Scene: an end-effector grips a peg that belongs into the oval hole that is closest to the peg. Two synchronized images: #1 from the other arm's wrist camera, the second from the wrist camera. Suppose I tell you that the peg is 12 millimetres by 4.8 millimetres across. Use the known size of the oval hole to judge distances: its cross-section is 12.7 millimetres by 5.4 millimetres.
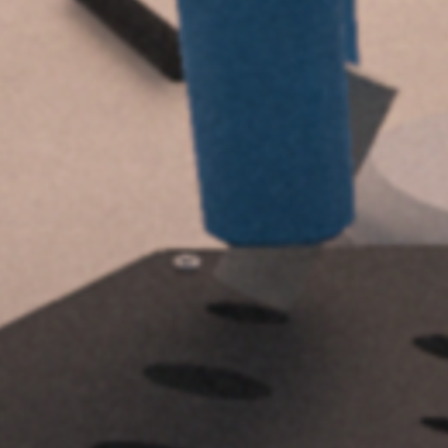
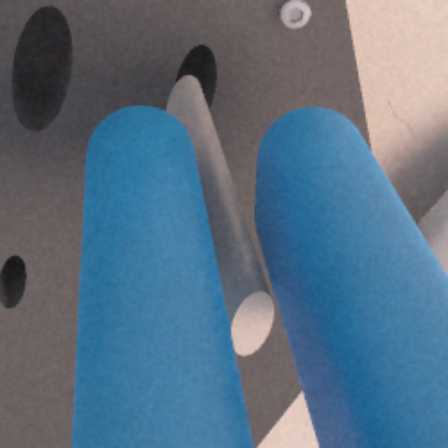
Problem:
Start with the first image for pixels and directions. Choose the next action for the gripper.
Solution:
Swing the peg's back end 21.0° left and 7.1° to the near side, pivoting on its tip. Turn it 8.5° clockwise, as seen from its back end. Shift the peg 0.7 mm left and 1.8 mm to the far side. Then guide it straight in.
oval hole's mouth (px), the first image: (247, 313)
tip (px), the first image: (253, 292)
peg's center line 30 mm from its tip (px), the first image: (345, 98)
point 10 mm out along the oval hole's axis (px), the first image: (250, 250)
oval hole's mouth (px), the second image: (194, 89)
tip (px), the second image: (184, 109)
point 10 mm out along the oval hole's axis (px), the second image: (202, 121)
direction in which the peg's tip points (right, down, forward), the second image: [-0.20, -0.72, 0.67]
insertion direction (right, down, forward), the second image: [-0.06, -0.44, 0.90]
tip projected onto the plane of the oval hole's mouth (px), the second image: (181, 95)
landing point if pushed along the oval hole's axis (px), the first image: (252, 319)
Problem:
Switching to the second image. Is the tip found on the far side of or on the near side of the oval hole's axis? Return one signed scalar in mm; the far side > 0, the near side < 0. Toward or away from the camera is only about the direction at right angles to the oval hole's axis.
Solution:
0.5
